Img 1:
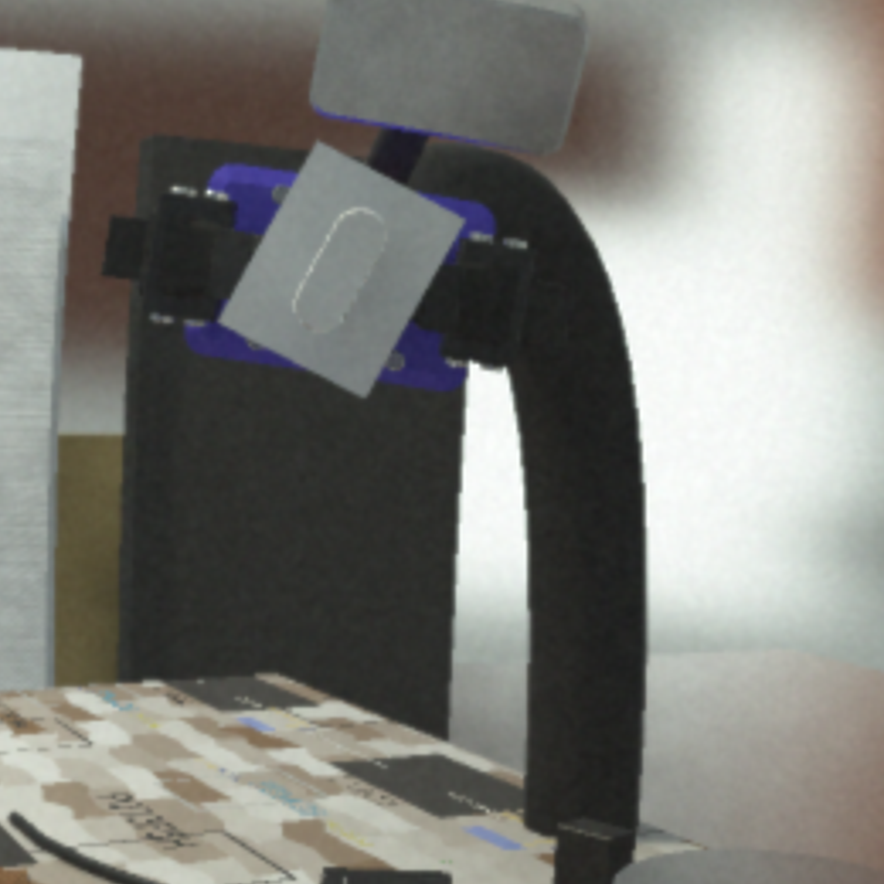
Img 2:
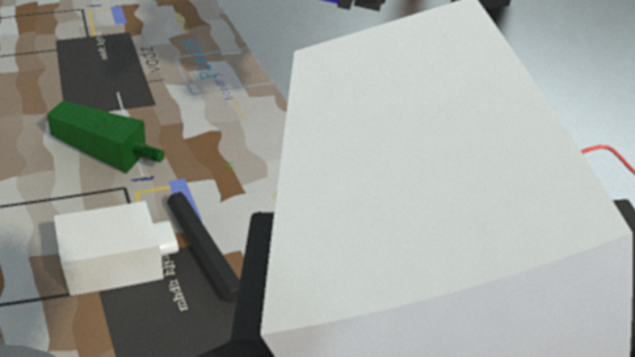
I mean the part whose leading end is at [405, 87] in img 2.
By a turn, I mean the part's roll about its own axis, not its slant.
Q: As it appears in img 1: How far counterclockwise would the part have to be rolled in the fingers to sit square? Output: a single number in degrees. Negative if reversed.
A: 19
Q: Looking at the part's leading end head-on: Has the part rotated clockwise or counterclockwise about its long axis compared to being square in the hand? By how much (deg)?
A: clockwise, 19 deg
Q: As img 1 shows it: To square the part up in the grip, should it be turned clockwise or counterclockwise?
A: counterclockwise
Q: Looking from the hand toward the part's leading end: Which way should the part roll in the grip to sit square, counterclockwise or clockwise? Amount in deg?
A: clockwise, 19 deg
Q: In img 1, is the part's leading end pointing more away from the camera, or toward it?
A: toward
